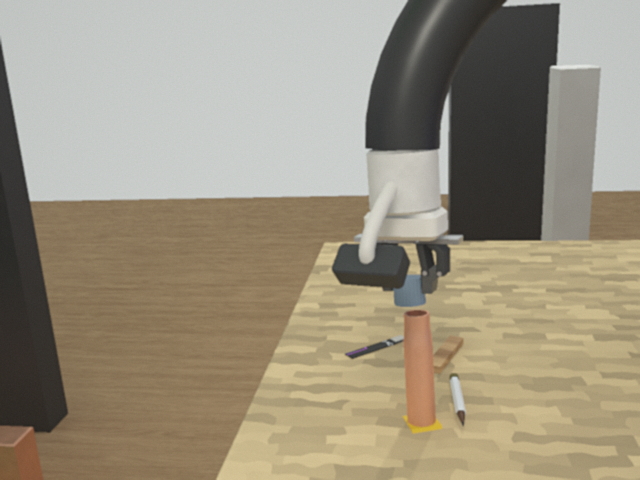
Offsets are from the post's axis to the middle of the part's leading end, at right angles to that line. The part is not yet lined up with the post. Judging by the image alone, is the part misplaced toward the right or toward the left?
Toward the left
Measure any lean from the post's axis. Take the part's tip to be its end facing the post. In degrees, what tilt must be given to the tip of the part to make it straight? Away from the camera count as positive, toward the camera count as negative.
+4°
